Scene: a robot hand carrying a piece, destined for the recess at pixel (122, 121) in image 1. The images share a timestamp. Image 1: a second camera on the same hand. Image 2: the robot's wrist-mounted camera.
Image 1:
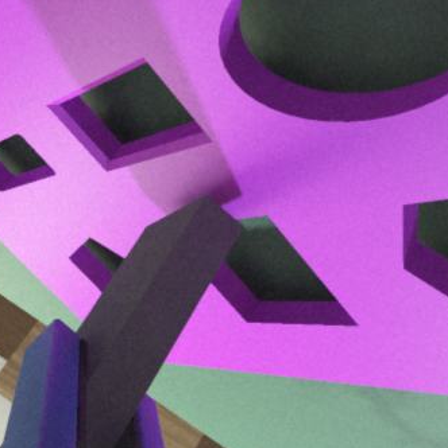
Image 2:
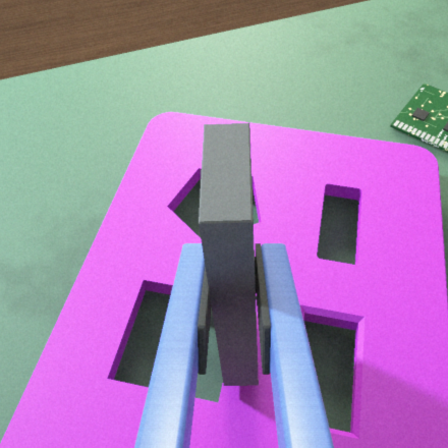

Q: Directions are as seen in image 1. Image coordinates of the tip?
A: (191, 225)

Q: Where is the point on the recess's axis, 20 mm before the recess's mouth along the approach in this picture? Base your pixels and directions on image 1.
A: (60, 197)

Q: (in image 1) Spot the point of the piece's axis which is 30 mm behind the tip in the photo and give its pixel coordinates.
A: (113, 351)

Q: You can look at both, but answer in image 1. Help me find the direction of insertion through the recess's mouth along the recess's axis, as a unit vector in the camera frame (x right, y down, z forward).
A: [0.56, -0.72, 0.42]

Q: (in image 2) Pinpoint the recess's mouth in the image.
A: (327, 366)

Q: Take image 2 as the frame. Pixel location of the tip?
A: (240, 341)

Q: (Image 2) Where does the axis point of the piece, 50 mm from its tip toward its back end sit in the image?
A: (232, 239)

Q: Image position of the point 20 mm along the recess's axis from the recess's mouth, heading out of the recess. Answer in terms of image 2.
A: (336, 332)

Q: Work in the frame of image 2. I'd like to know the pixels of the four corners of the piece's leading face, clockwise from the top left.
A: (224, 302), (256, 301), (258, 385), (223, 386)

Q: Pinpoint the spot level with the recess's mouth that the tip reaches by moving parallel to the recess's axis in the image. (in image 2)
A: (240, 347)

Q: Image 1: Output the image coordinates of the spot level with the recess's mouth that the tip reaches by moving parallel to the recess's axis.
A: (200, 213)

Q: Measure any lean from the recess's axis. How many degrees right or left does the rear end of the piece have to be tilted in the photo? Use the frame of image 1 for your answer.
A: 2.3° left.

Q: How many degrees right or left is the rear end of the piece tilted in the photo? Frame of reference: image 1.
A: 2.3° right.

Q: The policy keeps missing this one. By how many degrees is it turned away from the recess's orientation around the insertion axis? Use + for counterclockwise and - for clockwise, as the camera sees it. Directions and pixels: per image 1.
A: 11.8°

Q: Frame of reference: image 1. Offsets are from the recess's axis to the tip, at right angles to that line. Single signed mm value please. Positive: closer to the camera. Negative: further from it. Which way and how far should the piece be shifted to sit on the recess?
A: 9.8

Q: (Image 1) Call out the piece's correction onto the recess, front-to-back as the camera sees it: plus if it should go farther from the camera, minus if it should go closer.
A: -9.8 mm

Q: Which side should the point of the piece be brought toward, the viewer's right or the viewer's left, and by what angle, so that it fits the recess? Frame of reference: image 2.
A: The viewer's left, 2.0°

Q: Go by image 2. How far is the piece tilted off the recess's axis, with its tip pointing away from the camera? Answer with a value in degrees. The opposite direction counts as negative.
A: 1.3
